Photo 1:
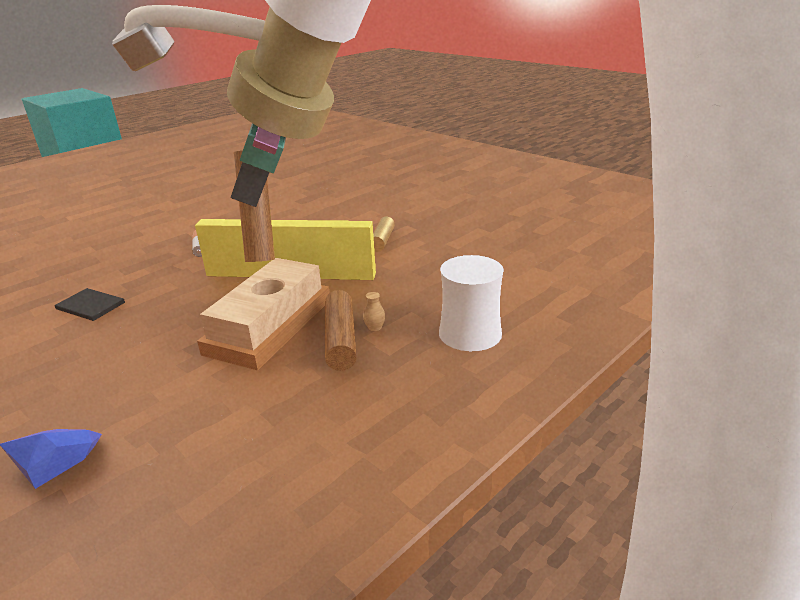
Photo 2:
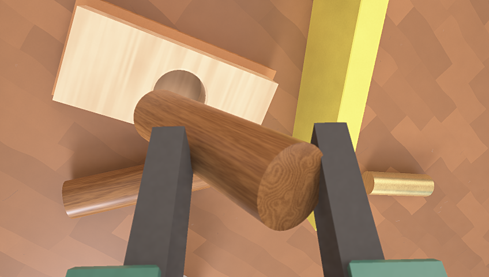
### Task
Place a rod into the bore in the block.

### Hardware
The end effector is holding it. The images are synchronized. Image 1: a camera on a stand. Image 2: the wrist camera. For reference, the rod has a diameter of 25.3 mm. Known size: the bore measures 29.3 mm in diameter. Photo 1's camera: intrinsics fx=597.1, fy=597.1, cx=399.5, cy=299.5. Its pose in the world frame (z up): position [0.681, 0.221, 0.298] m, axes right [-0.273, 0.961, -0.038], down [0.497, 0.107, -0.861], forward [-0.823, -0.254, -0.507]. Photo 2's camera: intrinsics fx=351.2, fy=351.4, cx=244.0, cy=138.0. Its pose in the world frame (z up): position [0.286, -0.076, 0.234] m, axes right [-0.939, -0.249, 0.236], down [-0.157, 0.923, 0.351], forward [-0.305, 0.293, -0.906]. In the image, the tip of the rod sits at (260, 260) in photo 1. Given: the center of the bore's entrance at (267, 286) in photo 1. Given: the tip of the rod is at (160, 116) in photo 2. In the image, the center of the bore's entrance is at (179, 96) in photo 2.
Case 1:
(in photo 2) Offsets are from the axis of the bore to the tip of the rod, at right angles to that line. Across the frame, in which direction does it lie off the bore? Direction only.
left

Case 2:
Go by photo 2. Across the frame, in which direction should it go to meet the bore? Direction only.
right

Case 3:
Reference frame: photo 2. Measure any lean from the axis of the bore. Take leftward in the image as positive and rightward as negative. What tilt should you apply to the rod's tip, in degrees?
-22°

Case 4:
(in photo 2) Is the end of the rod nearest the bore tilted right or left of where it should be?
left

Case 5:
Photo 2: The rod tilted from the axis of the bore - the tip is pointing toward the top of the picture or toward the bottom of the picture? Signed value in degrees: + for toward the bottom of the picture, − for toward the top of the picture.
2

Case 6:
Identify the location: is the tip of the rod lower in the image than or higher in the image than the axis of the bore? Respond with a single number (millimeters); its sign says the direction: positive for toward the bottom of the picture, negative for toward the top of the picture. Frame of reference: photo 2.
0.8
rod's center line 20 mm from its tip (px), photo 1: (257, 237)
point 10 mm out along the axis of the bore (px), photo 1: (265, 276)
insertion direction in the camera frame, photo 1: [0.04, 0.86, 0.51]
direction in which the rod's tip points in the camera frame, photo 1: [0.07, 0.99, 0.15]
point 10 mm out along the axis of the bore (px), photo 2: (181, 101)
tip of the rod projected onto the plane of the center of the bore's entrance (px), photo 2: (159, 99)
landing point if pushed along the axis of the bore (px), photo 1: (265, 292)

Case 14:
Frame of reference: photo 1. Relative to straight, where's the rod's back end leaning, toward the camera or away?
It's leaning away from the camera.

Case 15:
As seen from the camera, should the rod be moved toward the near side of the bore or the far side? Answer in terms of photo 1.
far

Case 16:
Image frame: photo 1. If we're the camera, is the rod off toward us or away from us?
toward us
